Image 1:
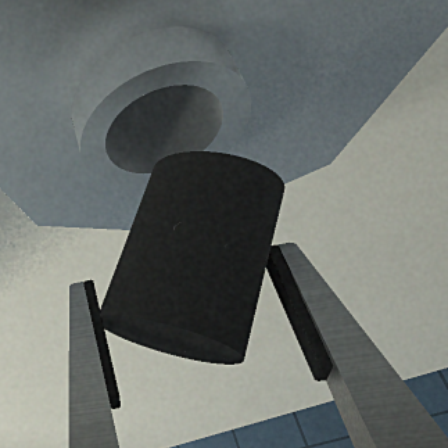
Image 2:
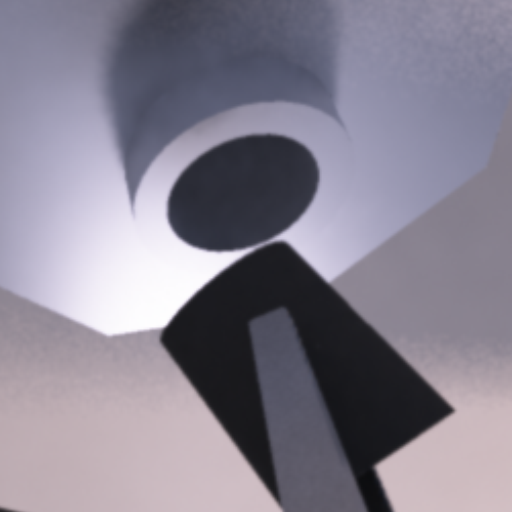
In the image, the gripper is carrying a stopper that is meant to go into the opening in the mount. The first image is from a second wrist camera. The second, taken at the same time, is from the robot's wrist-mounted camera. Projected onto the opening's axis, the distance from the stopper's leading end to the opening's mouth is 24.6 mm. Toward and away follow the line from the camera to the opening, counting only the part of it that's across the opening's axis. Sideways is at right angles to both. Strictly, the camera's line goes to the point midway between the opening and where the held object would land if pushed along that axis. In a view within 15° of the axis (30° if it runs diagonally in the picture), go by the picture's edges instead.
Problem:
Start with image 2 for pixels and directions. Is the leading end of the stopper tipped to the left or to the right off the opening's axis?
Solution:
Left
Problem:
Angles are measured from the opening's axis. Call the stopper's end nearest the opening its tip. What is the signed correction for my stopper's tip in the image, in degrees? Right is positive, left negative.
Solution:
22°
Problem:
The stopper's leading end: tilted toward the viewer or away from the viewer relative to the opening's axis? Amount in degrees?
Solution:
Toward, 26°
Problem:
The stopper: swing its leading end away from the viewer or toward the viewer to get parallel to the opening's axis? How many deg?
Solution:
Away, 26°
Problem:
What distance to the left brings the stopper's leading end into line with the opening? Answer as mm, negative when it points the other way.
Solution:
-7.3
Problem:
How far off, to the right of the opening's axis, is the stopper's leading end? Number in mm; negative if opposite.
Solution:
-7.3
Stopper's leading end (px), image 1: (215, 181)
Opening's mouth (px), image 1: (162, 132)
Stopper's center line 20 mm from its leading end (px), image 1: (188, 269)
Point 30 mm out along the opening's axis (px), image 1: (197, 225)
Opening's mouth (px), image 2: (241, 197)
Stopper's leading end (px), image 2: (223, 295)
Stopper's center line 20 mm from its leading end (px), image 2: (302, 389)
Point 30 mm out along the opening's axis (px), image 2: (280, 318)
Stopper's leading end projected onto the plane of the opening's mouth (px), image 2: (196, 198)
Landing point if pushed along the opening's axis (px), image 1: (184, 105)
